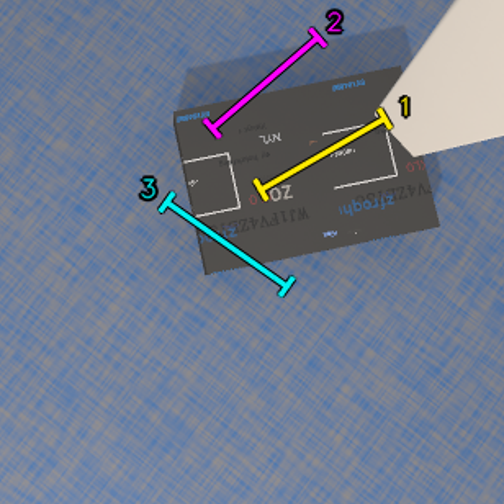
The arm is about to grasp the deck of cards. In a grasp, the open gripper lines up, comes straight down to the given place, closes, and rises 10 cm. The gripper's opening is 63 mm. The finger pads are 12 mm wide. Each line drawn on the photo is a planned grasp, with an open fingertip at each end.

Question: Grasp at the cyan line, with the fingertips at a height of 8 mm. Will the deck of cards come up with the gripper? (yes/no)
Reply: no
